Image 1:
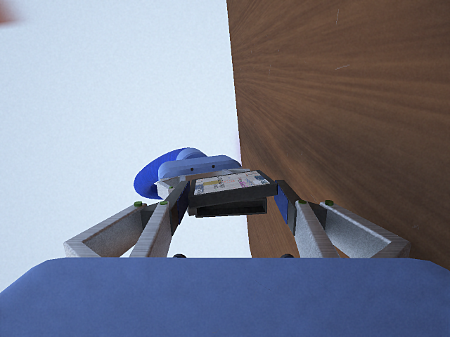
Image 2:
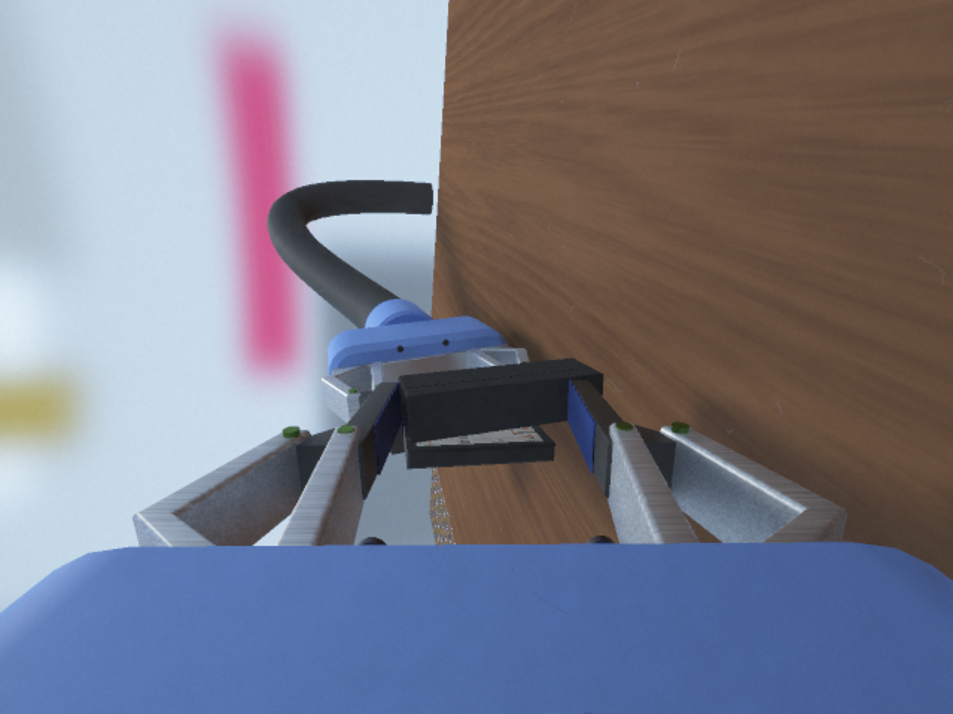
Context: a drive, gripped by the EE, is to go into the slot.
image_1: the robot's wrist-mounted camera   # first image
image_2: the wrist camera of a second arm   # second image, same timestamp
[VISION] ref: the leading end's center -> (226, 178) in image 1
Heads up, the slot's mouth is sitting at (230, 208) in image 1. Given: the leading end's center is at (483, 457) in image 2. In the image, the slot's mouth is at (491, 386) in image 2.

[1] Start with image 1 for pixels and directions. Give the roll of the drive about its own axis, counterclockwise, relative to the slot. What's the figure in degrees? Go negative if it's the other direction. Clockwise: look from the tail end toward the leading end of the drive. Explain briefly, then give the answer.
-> Across its leading end, its midline runs from (194, 183) to (258, 173)
Matched to the slot, that would run from (194, 181) to (258, 175)
So it's rolled about 4° counterclockwise
Answer: 4
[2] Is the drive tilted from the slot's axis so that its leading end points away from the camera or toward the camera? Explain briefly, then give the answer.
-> If it were straight, the drive would be seen about 17° from end-on
It's seen about 15° from end-on
Its tail end leans 17 - 15 = 2° toward the camera, so its leading end points away from the camera
Answer: Away
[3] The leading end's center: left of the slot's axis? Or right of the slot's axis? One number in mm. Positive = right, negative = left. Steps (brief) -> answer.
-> Leading end at (226, 178), slot at (230, 208)
Gap along the axis ≈ 3.3 mm
Pushed straight in, it lands at (226, 177)
Its miss has a component of 2.7 px left
Scale that way ≈ 0.97 px/mm
Offset = 2.7 / 0.97 = 2.8 mm
Answer: -2.8
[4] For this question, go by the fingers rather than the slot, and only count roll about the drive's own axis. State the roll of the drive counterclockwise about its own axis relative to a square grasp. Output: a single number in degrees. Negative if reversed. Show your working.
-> Across its leading end, its midline runs from (194, 183) to (258, 173)
Square in the fingers, that would run from (194, 179) to (258, 177)
So it's rolled about 7° counterclockwise
Answer: 7
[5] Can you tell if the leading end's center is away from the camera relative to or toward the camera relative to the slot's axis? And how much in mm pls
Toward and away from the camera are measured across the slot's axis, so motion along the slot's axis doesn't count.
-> 33.6 mm toward
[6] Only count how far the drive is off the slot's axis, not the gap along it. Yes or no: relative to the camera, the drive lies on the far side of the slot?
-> No
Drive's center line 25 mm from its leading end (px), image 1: (229, 185)
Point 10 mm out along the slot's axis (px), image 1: (231, 212)
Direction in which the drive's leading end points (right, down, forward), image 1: [-0.09, -0.19, 0.98]
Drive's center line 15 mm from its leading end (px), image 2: (477, 443)
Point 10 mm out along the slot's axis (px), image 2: (483, 379)
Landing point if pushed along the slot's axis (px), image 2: (486, 460)
